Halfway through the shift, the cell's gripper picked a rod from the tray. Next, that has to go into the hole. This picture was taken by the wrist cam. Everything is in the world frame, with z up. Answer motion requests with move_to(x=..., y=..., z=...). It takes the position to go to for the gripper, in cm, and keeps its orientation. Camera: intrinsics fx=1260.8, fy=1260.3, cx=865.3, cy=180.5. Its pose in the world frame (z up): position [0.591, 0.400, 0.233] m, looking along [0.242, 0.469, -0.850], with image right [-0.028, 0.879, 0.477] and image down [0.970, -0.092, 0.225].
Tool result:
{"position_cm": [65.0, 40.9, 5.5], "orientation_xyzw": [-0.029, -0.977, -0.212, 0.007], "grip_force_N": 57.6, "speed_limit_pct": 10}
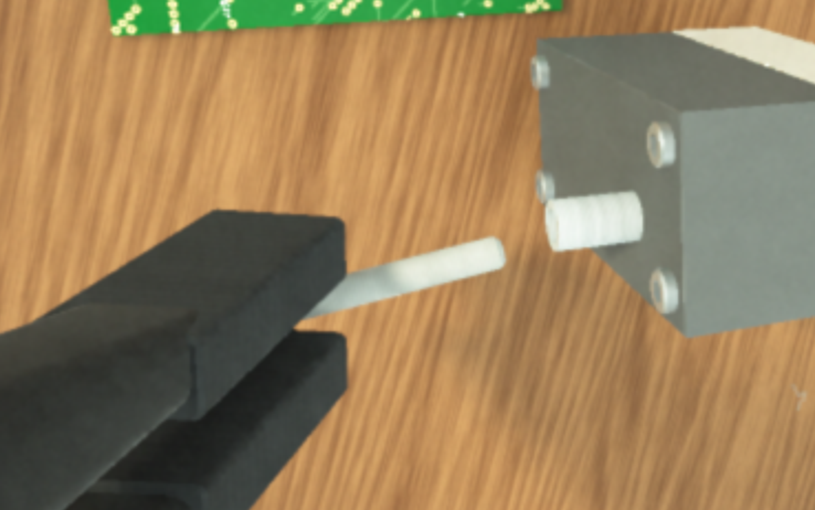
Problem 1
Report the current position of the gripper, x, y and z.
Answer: [65.0, 40.9, 5.5]
